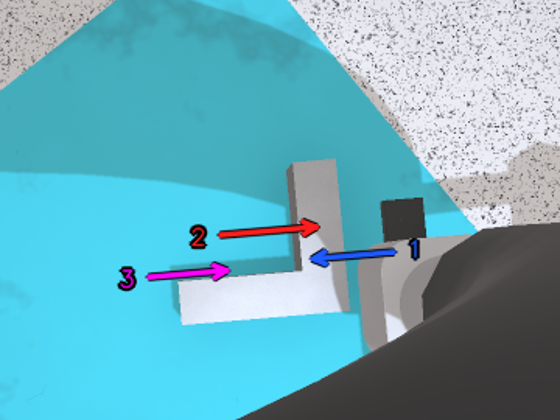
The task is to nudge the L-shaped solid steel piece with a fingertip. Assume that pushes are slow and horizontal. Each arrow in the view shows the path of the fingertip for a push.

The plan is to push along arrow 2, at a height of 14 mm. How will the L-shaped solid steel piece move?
It slides, and turns clockwise by about 10° (seen from above).
